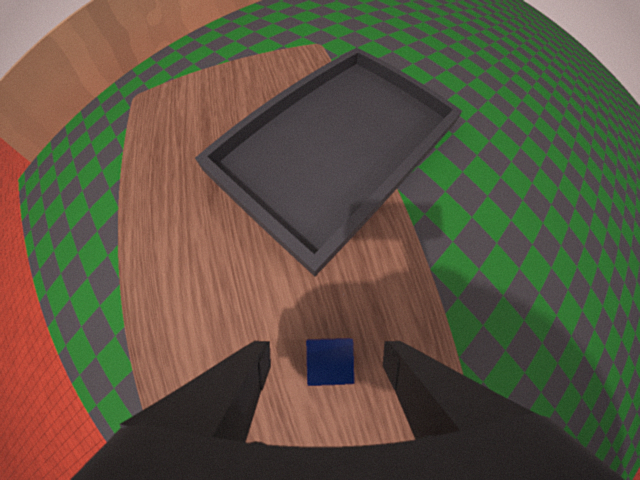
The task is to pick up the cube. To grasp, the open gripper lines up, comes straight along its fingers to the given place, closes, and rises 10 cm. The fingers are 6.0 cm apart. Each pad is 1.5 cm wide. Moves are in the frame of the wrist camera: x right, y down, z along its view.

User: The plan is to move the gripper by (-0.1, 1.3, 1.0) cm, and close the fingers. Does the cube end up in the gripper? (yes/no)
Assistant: yes
